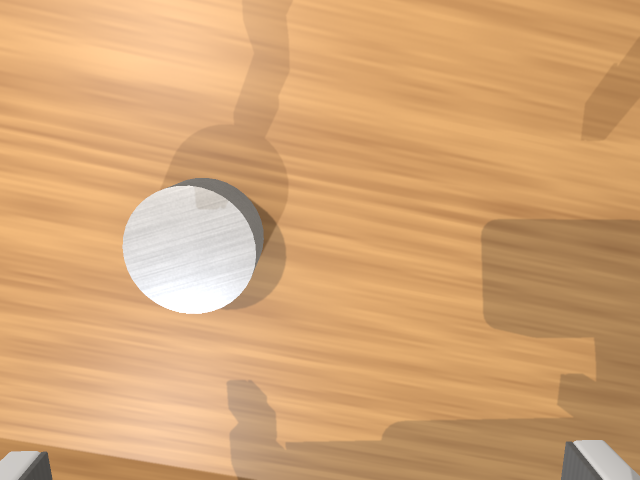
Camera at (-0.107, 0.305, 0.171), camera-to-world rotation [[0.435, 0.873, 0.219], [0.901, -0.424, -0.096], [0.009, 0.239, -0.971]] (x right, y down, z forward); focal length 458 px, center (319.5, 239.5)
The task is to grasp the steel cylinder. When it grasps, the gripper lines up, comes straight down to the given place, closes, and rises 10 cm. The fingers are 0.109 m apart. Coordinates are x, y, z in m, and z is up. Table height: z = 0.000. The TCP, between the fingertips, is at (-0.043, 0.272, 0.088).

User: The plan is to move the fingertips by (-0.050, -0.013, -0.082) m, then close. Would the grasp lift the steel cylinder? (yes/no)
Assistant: yes

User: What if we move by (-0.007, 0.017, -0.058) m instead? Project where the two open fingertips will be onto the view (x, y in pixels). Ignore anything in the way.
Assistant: (182, 310) and (512, 304)

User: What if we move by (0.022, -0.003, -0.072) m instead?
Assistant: (186, 382) and (475, 377)

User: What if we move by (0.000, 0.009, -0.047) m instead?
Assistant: (161, 353) and (509, 346)

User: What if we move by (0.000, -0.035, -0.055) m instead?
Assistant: (56, 394) and (379, 388)
